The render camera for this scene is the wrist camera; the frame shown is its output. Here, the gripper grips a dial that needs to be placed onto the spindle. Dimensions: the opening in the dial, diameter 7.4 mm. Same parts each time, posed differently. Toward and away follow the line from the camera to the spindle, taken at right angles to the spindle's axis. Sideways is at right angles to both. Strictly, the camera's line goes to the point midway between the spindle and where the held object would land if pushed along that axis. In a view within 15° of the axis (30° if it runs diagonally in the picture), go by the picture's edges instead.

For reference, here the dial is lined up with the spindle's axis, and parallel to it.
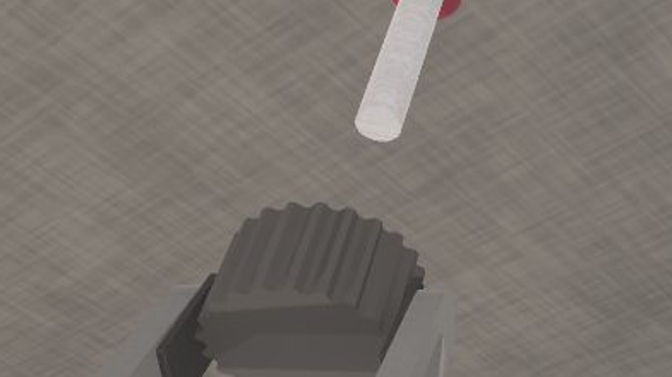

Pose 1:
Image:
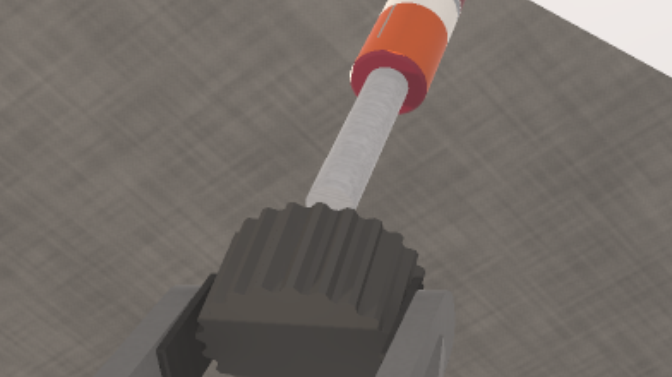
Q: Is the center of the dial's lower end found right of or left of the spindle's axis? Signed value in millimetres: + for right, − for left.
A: 3.4
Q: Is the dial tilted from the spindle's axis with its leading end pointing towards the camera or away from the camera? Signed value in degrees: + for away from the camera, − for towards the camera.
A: -9
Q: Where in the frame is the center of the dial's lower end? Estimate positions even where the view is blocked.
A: (329, 265)
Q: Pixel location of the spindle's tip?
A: (330, 205)
